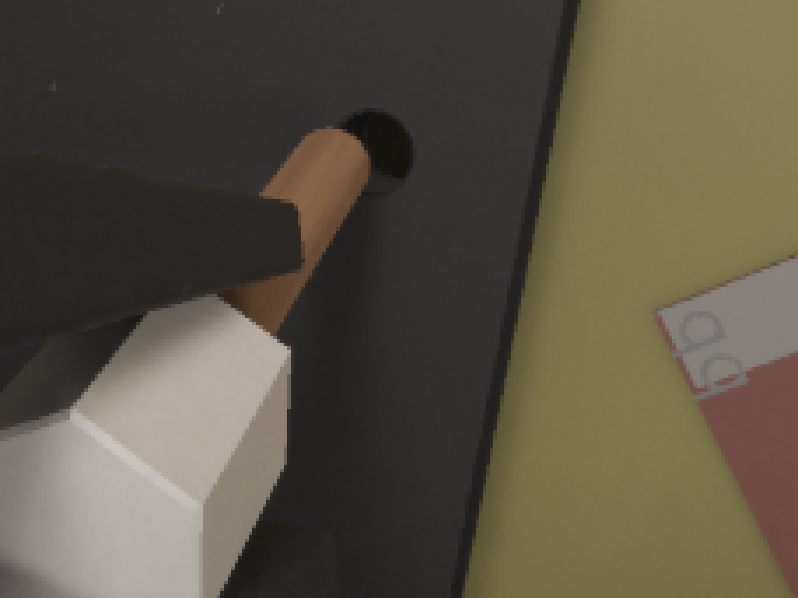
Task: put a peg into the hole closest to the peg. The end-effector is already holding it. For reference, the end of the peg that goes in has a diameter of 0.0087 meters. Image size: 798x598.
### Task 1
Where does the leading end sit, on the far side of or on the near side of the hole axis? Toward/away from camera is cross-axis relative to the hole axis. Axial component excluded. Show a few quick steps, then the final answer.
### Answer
Leading end at [331, 164], hole at [369, 153]
Gap along the axis ≈ 11.2 mm
Pushed straight in, it lands at [357, 154]
Its miss has a component of 11.6 px to the far side
Scale that way ≈ 8.05 px/mm
Offset = 11.6 / 8.05 = 1.4 mm
So: Far side
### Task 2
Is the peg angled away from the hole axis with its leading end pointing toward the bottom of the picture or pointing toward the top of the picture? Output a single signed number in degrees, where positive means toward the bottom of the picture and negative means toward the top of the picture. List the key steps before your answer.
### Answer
Leading end at [331, 164]
50 mm back along its center line: [178, 389]
If it were straight, that would be at [154, 229]
The difference has a component of 159.6 px toward the bottom of the picture
At about 12.65 px/mm, that's 159.6 / 12.65 = 12.6 mm
Its rear end leans asin(12.6 / 50) = 15° that way, so its leading end points toward the top of the picture
So: -15
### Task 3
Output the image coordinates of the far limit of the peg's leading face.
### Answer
[298, 176]
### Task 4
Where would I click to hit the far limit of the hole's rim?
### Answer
[332, 167]
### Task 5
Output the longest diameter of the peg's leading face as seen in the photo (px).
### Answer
77 px
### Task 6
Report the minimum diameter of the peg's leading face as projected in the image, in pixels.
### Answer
69 px
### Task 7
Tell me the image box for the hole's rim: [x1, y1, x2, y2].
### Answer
[329, 112, 410, 194]
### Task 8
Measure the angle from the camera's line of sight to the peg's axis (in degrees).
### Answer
26°
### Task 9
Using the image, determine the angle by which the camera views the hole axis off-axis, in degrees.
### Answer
15°
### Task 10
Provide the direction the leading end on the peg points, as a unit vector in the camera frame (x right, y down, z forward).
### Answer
[0.34, -0.35, 0.87]
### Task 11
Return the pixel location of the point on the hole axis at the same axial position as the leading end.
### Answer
[344, 163]
